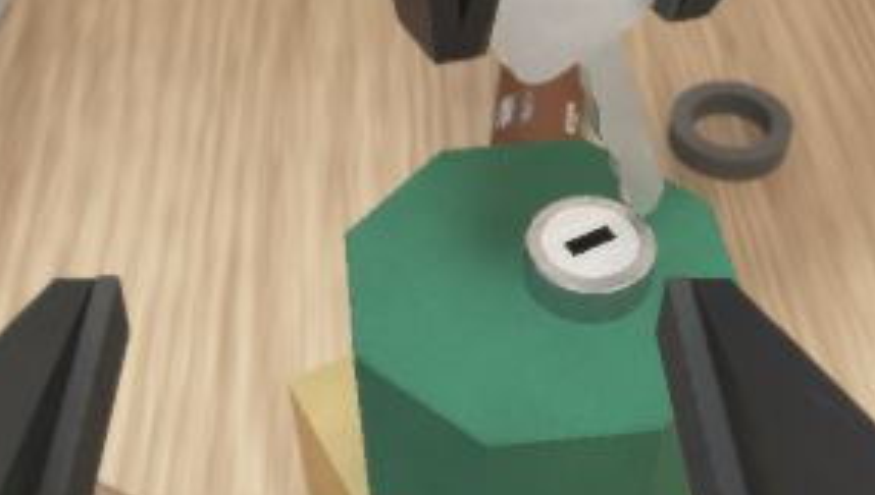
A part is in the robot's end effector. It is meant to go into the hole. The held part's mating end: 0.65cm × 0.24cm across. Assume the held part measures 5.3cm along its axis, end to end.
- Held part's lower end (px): (642,207)
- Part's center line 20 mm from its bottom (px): (612,114)
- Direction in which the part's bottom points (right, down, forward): [0.33, 0.54, 0.77]
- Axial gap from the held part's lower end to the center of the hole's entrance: 1.4 mm
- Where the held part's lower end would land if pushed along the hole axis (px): (641,214)
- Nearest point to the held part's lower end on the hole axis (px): (590,233)
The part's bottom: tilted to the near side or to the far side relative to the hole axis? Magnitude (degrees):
Far side, 11 deg
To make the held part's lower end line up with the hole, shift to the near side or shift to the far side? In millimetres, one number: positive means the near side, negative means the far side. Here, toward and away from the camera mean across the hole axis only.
5.9
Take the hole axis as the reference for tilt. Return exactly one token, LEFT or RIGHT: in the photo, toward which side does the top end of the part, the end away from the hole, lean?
LEFT
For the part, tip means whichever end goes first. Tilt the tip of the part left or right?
Left
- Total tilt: 19 deg
